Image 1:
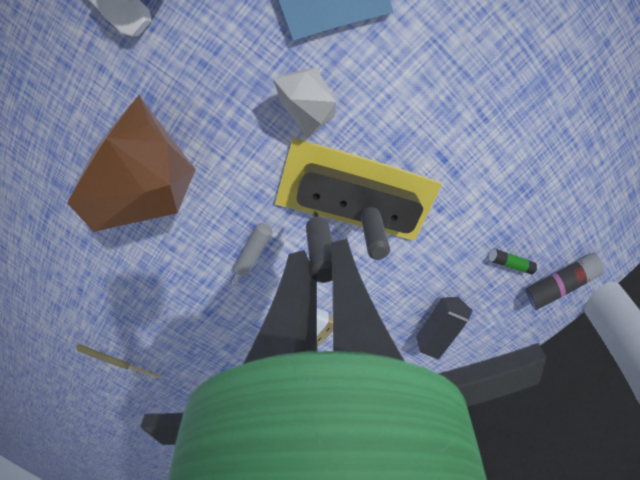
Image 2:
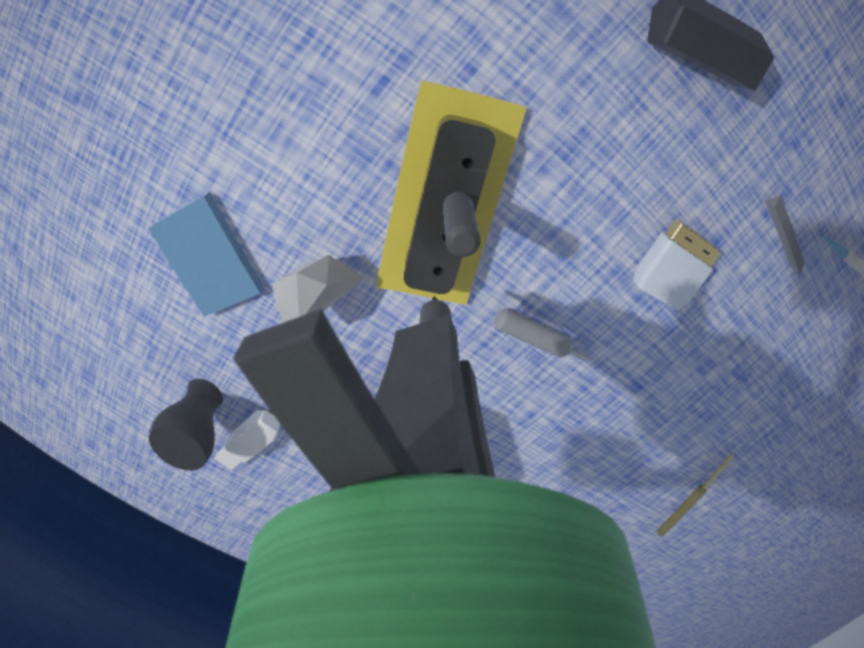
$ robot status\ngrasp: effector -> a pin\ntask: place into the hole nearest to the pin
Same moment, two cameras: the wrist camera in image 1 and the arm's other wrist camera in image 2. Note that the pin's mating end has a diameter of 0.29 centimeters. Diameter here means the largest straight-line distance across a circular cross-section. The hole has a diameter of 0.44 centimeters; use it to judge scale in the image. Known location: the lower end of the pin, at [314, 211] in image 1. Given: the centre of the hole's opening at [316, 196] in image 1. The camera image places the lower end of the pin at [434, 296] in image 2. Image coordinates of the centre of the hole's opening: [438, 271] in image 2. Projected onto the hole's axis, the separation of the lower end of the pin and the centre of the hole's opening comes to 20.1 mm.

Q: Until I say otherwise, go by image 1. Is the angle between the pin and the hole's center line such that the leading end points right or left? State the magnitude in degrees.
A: 5° left
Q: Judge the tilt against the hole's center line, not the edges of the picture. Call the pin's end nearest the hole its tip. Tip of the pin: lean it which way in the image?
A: Right
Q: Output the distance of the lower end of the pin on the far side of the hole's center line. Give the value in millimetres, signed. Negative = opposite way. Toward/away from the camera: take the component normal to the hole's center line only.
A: -1.7
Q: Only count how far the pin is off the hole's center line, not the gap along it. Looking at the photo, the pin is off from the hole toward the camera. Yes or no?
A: Yes
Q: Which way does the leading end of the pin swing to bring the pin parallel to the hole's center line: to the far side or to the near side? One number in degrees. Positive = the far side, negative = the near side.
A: 1
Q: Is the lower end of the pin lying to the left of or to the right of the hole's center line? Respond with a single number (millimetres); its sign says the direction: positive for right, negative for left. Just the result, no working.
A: -0.6
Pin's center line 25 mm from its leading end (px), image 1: [319, 238]
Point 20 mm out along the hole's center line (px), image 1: [316, 213]
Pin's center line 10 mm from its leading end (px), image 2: [435, 307]
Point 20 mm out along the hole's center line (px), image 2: [438, 294]
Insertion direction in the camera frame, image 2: [0.00, -0.54, 0.84]
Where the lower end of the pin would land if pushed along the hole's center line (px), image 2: [434, 272]
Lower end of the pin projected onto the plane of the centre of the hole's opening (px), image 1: [315, 194]
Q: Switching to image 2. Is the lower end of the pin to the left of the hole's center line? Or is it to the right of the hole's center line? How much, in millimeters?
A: 1.7 mm left
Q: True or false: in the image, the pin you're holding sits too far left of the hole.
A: True
